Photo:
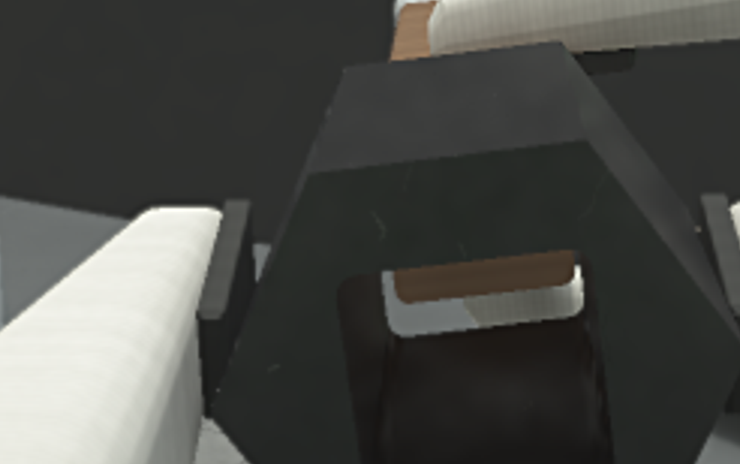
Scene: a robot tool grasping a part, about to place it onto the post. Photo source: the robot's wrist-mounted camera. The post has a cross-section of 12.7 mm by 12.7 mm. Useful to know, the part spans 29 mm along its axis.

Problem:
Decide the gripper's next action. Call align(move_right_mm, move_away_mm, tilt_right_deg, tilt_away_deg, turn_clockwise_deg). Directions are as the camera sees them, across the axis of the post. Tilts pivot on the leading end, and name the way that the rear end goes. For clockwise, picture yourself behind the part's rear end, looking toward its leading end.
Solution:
align(0.0, 0.1, 0, 0, 0)
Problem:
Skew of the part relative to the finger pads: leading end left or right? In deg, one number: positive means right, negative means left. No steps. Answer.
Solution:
0.0
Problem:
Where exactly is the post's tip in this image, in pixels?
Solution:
(475, 207)
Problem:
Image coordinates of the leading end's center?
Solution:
(475, 232)
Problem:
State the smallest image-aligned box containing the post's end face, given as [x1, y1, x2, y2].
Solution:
[372, 107, 576, 305]
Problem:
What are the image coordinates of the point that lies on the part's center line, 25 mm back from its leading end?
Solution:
(477, 357)
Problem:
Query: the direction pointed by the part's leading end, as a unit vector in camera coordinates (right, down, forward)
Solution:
[0.02, -0.24, 0.97]
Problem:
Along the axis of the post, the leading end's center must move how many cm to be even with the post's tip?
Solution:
0.67 cm
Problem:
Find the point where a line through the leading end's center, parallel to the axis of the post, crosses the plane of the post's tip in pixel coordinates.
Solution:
(475, 205)
